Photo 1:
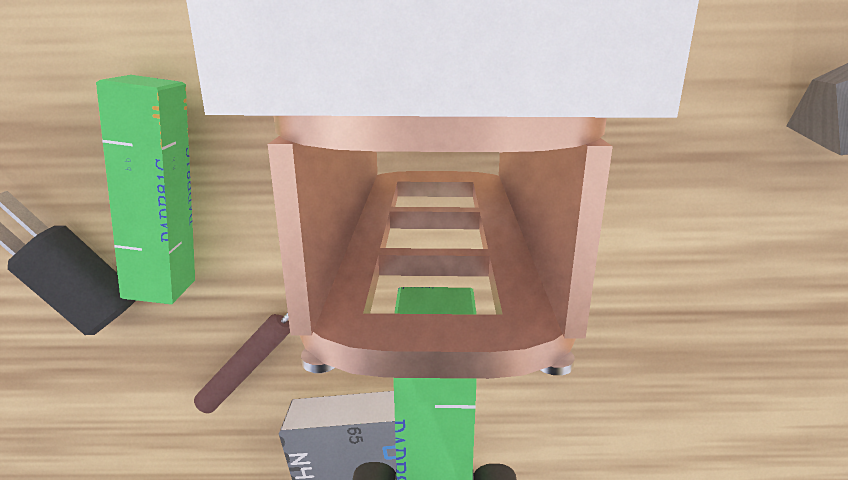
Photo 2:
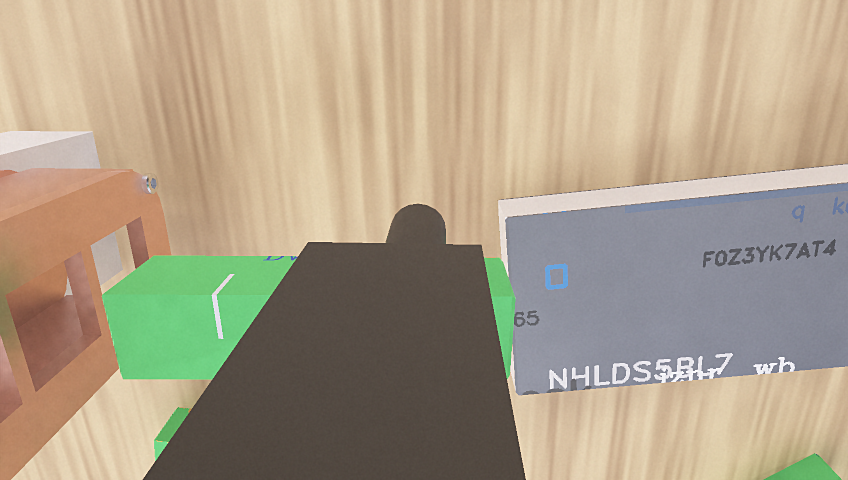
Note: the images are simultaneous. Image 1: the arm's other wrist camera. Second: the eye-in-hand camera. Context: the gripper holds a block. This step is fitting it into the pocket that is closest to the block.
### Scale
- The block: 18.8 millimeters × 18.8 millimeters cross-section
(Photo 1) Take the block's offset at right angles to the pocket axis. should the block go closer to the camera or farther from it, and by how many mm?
closer to the camera, 1.1 mm
